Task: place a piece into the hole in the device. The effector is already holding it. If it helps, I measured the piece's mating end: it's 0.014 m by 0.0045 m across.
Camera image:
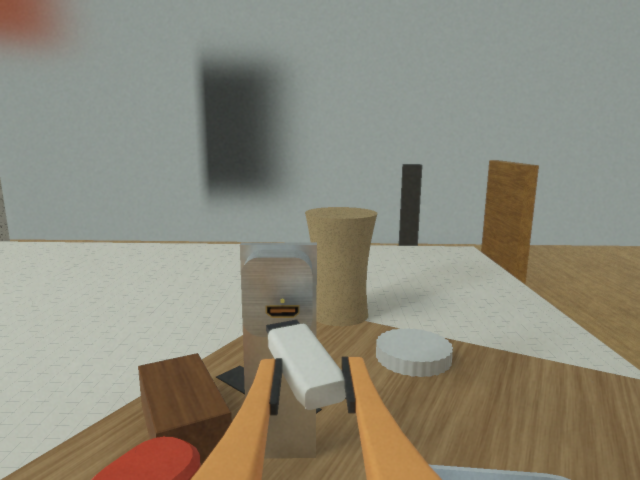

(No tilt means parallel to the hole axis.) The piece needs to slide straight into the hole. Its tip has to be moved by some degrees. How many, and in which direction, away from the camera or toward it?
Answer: 2 degrees, away from the camera.
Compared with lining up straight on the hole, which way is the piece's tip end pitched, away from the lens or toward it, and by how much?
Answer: Toward the lens, 2°
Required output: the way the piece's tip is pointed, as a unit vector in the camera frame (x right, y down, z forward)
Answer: [-0.37, -0.29, 0.88]
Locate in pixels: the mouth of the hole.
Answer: (282, 311)
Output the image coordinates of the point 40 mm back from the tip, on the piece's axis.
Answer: (315, 378)
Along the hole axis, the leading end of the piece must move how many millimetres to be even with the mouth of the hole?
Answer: 13 mm
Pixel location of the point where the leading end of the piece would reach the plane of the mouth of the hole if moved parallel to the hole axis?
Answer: (283, 314)
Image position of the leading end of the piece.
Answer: (281, 326)
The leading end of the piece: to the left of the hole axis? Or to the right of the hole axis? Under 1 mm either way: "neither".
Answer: neither
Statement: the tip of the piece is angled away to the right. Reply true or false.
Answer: false
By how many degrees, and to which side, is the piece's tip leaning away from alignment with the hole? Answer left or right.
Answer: 21 degrees, left
